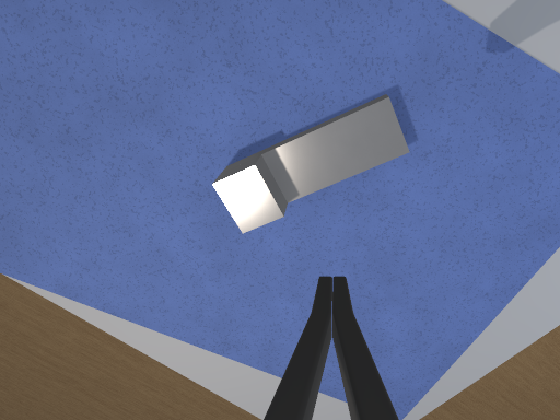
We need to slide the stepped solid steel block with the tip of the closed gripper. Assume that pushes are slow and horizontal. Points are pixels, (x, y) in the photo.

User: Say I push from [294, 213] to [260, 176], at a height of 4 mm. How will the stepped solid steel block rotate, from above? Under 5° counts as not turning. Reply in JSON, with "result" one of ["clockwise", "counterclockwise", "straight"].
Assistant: {"result": "clockwise"}
